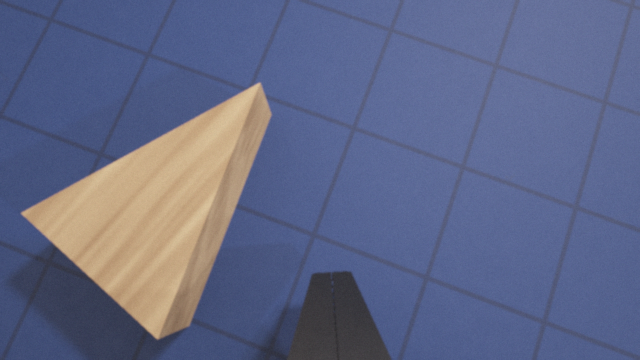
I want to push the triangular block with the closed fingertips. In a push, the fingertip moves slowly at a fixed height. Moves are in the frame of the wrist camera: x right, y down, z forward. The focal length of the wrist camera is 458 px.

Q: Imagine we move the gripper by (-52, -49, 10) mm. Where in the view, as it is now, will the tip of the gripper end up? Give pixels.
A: (171, 119)

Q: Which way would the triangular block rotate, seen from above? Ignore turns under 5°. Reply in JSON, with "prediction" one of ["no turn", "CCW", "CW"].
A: {"prediction": "CCW"}
